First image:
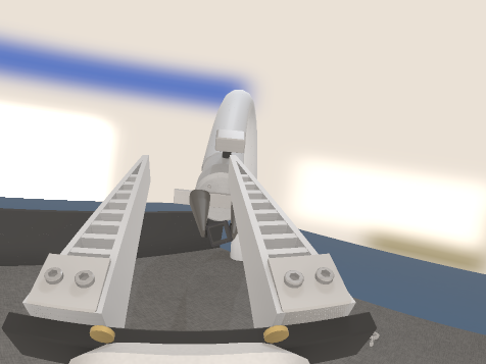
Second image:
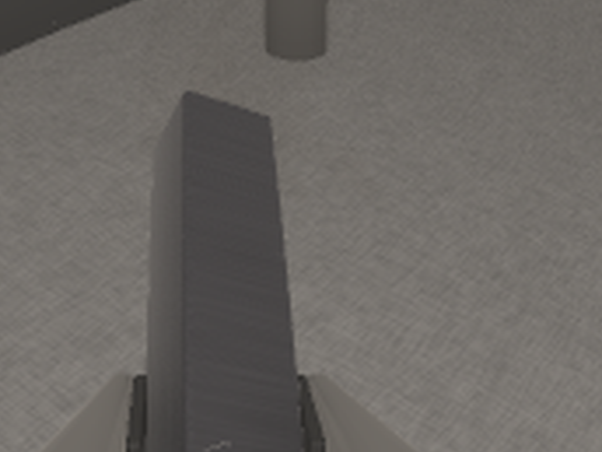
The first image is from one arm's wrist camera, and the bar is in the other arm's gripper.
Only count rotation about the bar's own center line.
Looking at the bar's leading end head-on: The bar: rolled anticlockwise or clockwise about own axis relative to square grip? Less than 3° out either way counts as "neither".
Anticlockwise
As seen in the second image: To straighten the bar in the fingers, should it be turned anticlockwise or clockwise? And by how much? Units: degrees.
Anticlockwise, 22°
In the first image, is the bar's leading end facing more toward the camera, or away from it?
Toward
